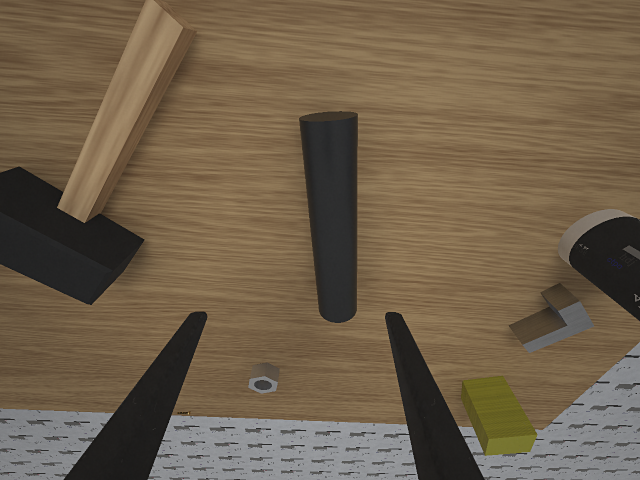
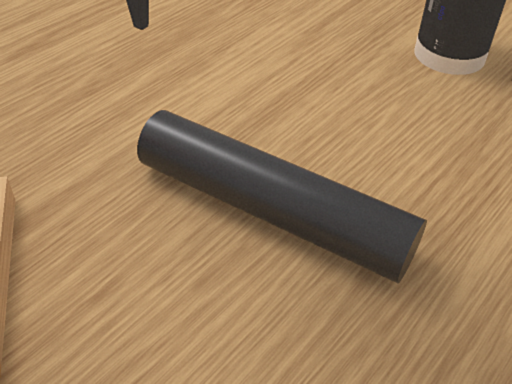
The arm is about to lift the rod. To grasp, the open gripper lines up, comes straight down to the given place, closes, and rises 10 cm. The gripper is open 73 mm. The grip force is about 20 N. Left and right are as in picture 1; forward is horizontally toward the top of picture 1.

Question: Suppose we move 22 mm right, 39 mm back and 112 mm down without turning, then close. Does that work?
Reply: No.
